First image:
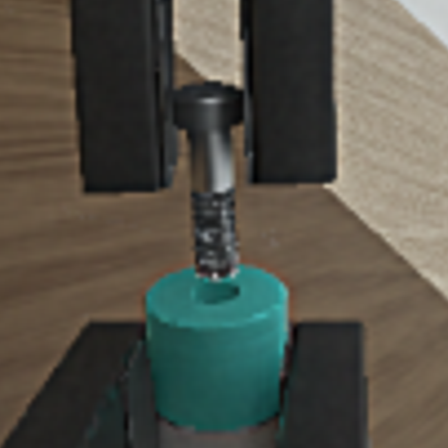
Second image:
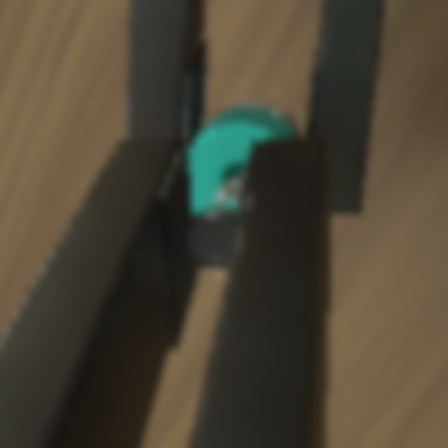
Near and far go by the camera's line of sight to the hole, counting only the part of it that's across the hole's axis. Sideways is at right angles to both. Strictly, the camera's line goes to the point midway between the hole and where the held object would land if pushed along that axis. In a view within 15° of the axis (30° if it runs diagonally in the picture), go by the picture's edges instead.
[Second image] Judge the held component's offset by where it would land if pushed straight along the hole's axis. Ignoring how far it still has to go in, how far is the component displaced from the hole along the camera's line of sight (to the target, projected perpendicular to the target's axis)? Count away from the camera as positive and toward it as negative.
+1.7 mm

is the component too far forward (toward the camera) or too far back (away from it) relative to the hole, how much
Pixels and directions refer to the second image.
too far back, 1.7 mm

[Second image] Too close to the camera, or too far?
Too far.
